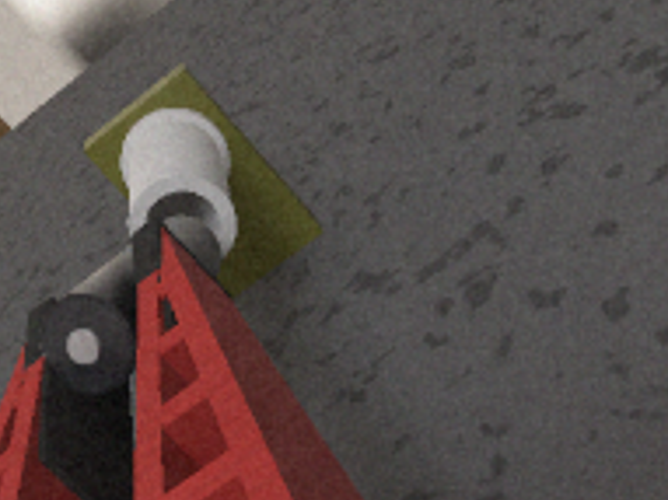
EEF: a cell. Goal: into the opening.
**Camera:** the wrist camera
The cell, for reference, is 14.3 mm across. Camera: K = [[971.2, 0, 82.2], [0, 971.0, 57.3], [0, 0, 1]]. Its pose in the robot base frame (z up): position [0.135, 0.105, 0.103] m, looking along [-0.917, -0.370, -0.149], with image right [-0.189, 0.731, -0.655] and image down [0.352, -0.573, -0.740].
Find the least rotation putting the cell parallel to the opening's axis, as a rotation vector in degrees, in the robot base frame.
[-3, 19, 8]
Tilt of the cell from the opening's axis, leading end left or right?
right
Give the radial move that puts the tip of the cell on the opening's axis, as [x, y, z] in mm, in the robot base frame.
[0.0, 0.1, -0.1]
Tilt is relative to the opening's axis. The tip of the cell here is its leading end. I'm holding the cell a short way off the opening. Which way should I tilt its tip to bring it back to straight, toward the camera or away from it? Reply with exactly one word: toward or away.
toward
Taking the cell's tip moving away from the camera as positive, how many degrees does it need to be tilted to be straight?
-12°
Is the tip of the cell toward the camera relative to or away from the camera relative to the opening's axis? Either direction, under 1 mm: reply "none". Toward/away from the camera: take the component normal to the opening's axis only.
none
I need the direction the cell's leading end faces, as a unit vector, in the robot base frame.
[-0.94, -0.04, -0.33]
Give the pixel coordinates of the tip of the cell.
(184, 253)
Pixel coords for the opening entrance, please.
(182, 225)
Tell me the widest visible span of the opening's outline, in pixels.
75
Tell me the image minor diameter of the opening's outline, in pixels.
69
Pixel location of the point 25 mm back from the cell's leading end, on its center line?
(142, 292)
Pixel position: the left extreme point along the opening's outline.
(145, 229)
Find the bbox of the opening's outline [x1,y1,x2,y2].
[144, 191, 219, 260]
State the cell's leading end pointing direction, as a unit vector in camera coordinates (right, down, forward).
[0.37, -0.07, 0.93]
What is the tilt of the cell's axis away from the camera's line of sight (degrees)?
22
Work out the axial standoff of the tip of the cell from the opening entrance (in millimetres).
12.2
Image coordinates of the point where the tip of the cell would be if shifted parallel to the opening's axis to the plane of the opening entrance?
(181, 226)
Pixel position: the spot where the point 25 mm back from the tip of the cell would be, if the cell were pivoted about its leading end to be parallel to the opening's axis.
(191, 321)
